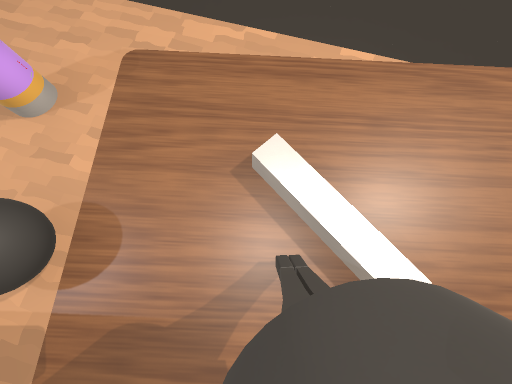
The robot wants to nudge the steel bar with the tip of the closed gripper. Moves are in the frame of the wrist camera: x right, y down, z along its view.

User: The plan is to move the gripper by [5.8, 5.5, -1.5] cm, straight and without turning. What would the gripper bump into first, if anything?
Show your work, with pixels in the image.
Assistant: Path of the gripper's tip: [288, 261] to [376, 349]
Height above the table: 1.6 cm to 1.6 cm
Nothing is in the way.
Answer: Nothing

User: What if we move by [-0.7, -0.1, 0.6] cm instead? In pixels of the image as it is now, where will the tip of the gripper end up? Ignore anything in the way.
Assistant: [277, 257]

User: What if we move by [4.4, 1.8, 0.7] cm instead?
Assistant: [342, 281]

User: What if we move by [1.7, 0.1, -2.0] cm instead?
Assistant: [317, 273]

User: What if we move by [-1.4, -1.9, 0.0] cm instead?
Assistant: [269, 236]
